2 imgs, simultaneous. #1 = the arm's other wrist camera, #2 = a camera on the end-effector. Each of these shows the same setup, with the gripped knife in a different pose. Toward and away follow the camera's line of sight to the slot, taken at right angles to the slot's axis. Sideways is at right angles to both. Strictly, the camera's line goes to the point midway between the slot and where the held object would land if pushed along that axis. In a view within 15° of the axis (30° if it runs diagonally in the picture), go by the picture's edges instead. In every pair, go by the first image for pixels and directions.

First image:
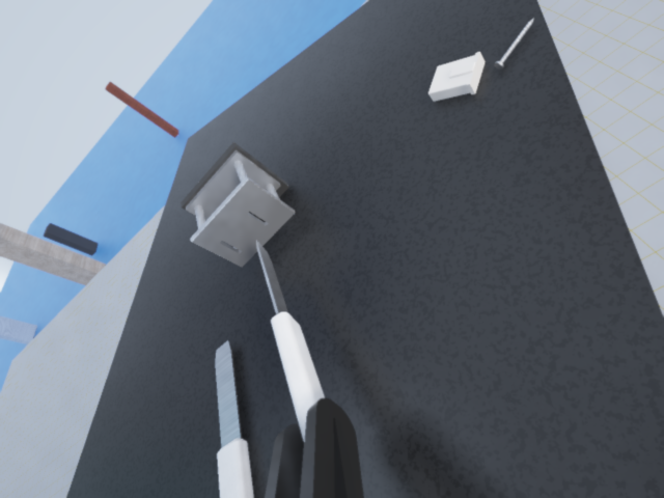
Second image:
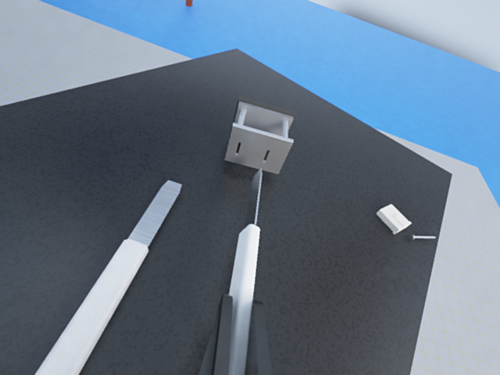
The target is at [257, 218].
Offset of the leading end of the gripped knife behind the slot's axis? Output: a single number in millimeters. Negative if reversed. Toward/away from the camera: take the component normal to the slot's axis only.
4.3
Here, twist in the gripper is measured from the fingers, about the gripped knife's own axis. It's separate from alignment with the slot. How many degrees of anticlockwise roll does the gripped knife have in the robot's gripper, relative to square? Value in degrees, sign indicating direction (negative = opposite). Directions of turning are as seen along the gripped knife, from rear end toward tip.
-17
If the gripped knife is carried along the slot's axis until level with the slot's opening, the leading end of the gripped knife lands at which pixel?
[254, 226]
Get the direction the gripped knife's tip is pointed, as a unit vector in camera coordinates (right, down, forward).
[-0.32, -0.59, 0.75]

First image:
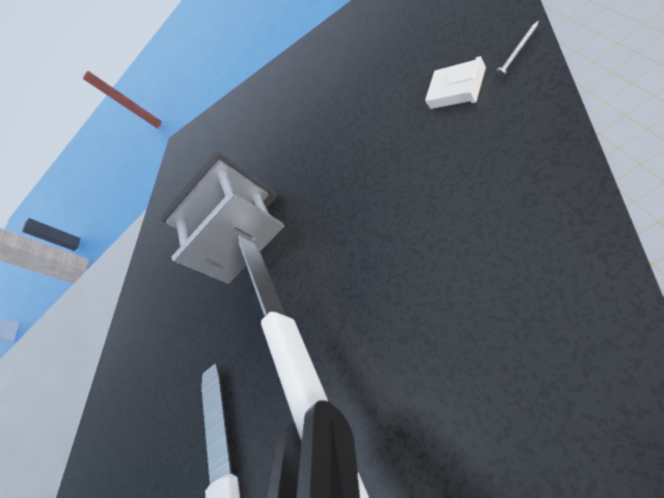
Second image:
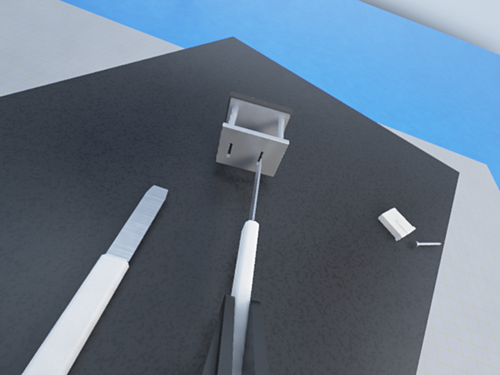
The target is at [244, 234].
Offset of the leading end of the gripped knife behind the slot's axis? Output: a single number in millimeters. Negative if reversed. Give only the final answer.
0.0
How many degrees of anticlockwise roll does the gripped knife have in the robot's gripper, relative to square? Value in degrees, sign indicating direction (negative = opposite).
0
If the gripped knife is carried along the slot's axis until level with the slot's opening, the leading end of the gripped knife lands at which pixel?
[244, 234]
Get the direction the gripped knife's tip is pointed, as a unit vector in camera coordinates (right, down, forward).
[-0.38, -0.62, 0.69]

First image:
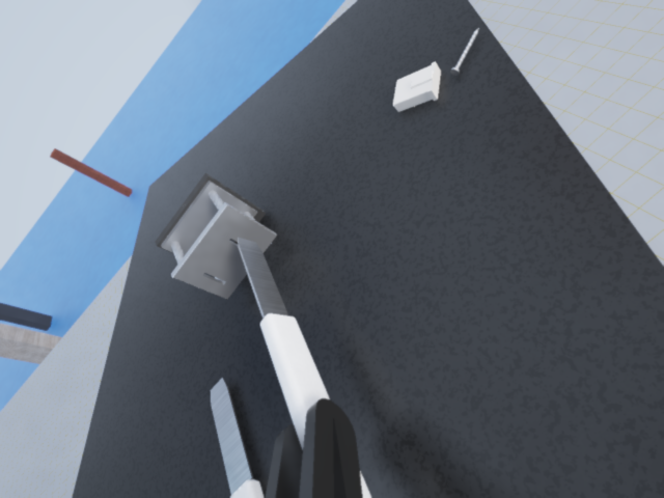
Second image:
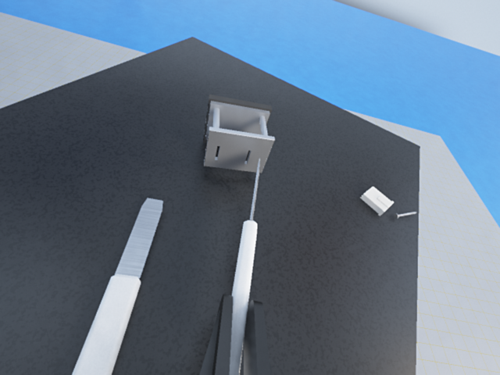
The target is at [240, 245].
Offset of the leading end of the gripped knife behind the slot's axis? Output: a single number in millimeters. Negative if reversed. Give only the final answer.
-7.8
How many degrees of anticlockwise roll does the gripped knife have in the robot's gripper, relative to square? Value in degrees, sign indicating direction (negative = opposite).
13
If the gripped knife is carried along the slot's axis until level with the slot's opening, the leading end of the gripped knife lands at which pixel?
[240, 231]
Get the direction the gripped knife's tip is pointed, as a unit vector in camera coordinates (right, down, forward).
[-0.38, -0.62, 0.69]

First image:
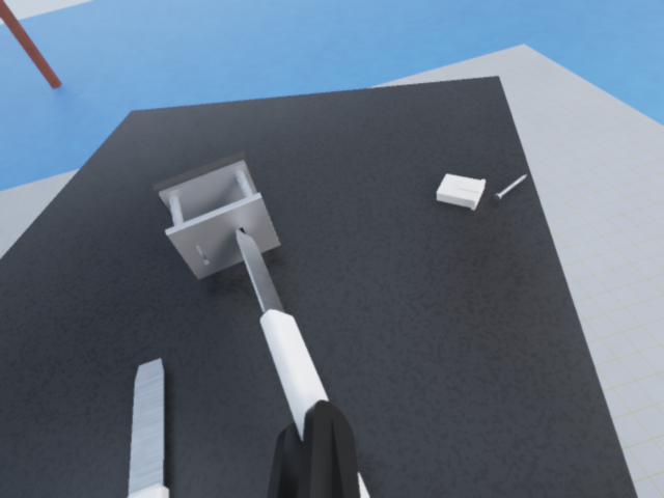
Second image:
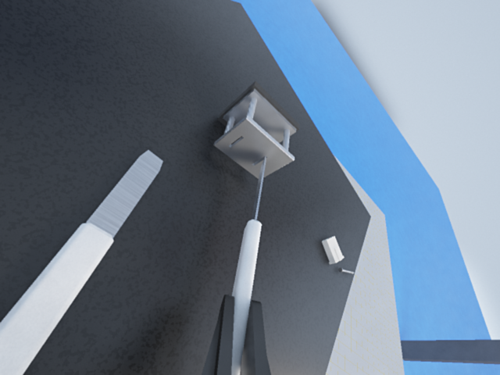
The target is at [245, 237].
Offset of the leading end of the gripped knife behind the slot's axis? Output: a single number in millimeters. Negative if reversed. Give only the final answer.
-4.8
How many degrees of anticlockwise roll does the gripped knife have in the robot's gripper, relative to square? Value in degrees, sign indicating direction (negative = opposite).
0
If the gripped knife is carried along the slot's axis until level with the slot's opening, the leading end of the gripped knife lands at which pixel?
[242, 231]
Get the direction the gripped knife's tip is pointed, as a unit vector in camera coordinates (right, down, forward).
[-0.39, -0.65, 0.66]

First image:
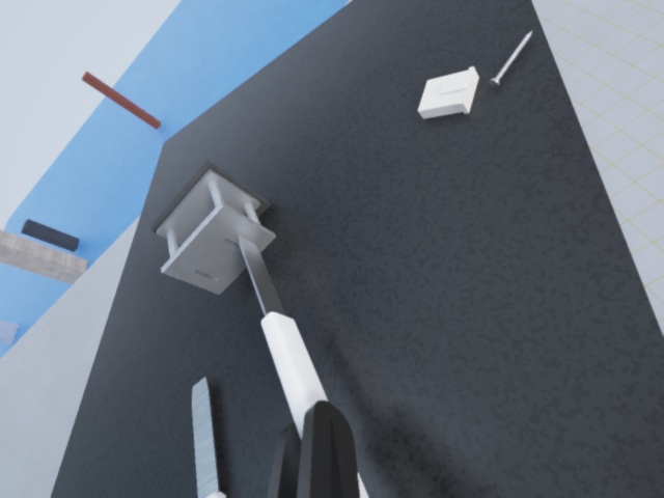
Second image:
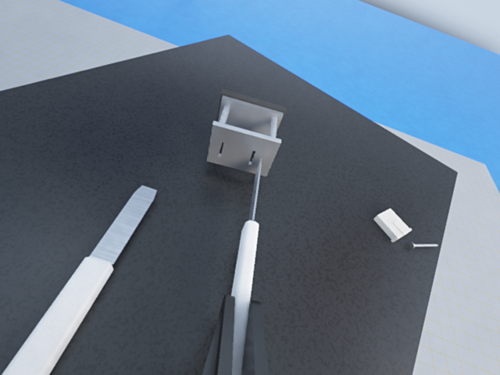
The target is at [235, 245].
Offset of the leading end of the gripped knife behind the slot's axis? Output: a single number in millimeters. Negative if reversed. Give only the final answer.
-1.8
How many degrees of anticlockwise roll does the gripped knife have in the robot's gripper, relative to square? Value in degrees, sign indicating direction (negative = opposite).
0
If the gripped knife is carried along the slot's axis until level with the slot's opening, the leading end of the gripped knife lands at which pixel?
[246, 238]
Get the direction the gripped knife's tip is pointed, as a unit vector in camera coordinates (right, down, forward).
[-0.38, -0.62, 0.69]

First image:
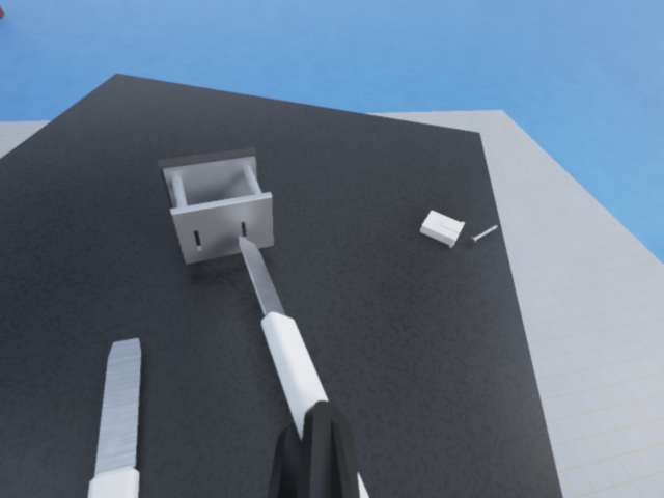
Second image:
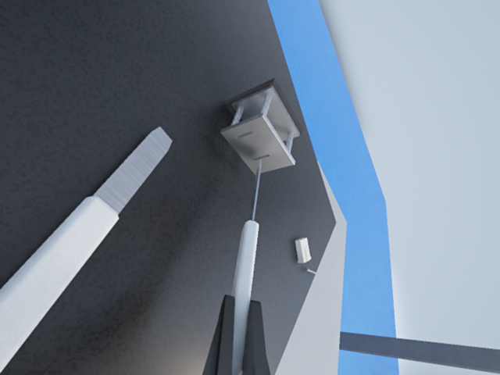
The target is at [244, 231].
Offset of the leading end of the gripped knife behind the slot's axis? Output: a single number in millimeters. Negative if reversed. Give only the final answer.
0.1
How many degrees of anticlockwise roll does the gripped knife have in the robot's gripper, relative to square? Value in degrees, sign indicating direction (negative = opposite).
0
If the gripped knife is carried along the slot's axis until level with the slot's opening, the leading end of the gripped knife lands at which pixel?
[243, 232]
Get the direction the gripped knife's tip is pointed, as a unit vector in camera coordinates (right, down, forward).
[-0.38, -0.62, 0.69]
